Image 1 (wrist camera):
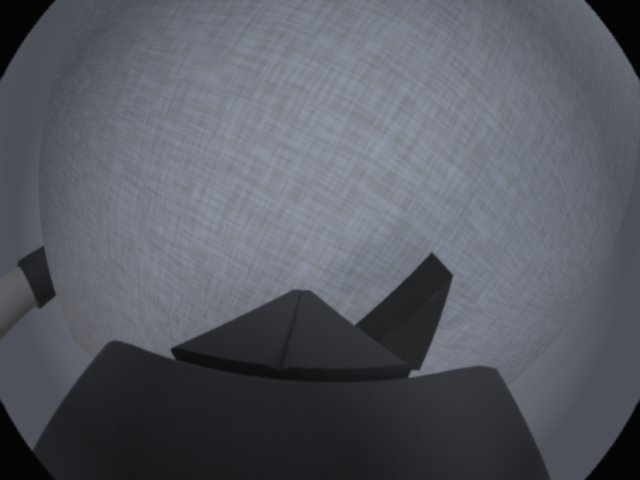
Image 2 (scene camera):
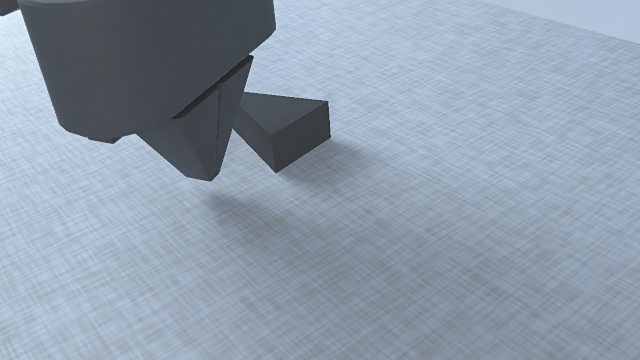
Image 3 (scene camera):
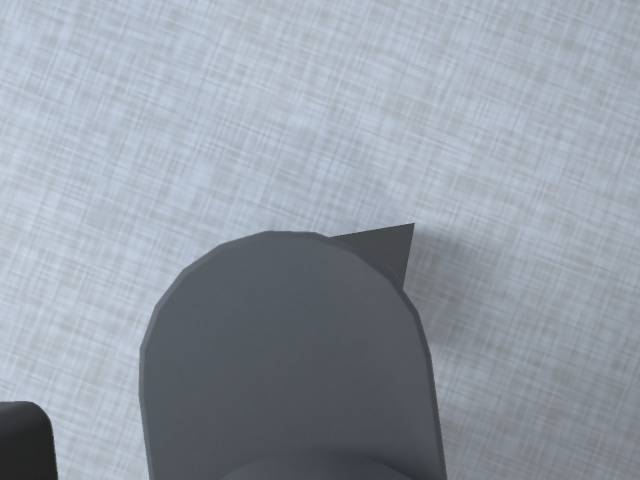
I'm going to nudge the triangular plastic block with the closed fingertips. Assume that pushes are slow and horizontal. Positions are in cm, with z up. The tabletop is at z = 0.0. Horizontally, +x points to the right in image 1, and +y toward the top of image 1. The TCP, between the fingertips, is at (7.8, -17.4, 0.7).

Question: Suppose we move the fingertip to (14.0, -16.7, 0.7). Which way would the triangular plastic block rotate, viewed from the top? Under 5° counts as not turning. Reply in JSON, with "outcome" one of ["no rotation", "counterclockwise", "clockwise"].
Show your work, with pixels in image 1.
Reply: The push goes from (302, 301) to (437, 287).
In image 1, it goes mostly right.
The center of mass is at (401, 328). Projected to the push's height, it's at (399, 323).
The push's line passes above the center of mass.
Pushing right, above the center of mass, turns it clockwise.
Answer: {"outcome": "clockwise"}

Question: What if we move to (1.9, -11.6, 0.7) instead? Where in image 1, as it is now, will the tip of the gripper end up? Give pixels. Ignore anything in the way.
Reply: (165, 177)

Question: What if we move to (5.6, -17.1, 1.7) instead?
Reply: (249, 308)
